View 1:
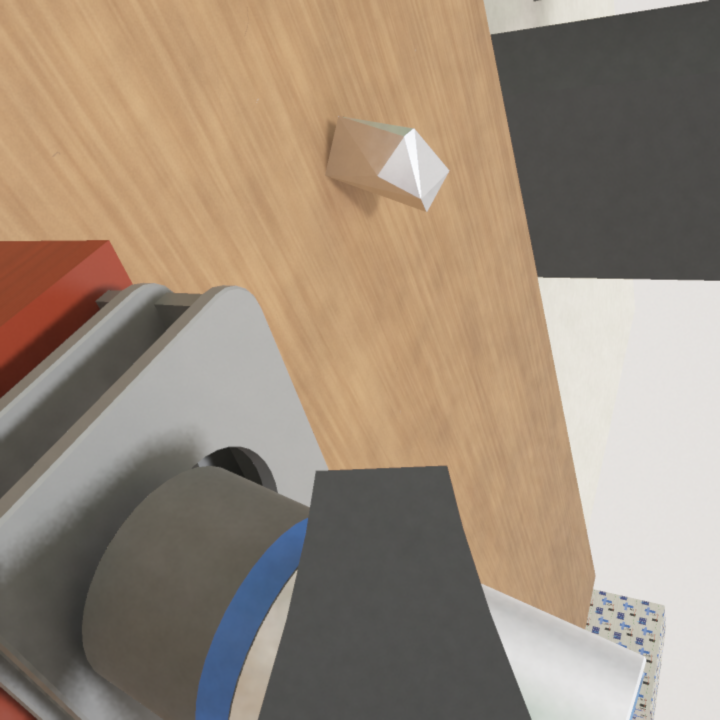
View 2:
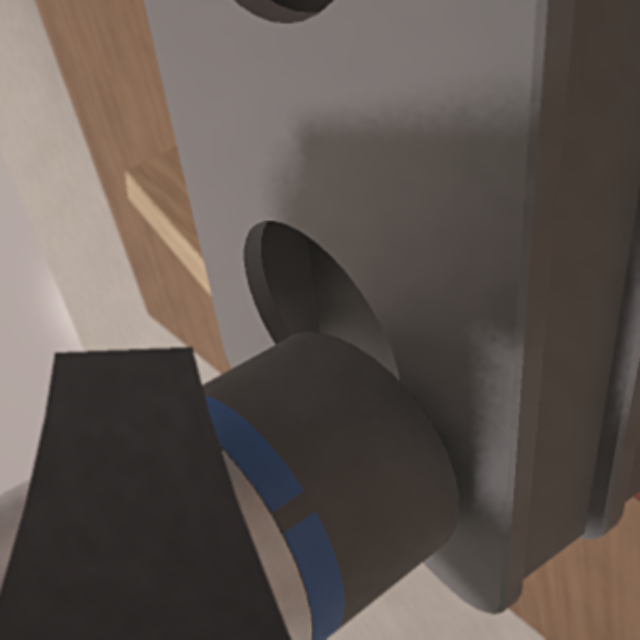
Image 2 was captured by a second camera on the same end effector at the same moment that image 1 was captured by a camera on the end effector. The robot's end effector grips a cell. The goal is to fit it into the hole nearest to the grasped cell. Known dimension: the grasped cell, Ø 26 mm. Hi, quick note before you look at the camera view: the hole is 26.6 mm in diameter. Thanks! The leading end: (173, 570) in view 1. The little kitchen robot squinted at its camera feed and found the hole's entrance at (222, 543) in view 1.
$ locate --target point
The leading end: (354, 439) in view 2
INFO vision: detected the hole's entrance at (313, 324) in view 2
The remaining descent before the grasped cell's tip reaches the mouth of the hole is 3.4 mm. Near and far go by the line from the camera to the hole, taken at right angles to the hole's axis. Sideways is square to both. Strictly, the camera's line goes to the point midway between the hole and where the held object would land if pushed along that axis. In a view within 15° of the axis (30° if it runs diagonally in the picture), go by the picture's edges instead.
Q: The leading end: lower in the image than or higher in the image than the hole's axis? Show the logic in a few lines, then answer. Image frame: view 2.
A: Leading end at (354, 439), hole at (313, 324)
Gap along the axis ≈ 3.4 mm
Pushed straight in, it lands at (377, 424)
Its miss has a component of 119.4 px toward the bottom of the picture
Scale that way ≈ 9.3 px/mm
Offset = 119.4 / 9.3 = 12.8 mm
=> lower
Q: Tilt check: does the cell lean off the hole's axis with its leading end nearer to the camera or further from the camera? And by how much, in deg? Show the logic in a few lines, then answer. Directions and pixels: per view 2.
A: If it were straight, the cell would be seen about 67° from end-on
It's seen about 56° from end-on
Its rear end leans 67 - 56 = 11° nearer to the camera, so its leading end points further from the camera
=> further, 11 degrees
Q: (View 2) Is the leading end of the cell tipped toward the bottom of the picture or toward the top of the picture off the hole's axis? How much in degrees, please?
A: 0 degrees
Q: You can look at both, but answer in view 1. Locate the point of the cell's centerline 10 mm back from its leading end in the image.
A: (238, 606)
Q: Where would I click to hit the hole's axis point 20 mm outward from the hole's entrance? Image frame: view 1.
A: (349, 577)
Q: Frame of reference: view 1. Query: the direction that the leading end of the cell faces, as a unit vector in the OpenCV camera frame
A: [-0.85, -0.27, 0.45]
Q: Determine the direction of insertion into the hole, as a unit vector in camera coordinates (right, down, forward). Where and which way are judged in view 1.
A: [-0.87, -0.08, 0.48]
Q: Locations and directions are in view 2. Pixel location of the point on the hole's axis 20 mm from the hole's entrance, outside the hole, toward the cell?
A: (167, 409)
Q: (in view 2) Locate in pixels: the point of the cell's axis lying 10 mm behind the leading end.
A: (287, 483)
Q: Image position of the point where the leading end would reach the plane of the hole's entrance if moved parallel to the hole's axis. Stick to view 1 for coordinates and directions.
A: (152, 563)
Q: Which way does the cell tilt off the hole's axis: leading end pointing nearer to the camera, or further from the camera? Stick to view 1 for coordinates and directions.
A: nearer
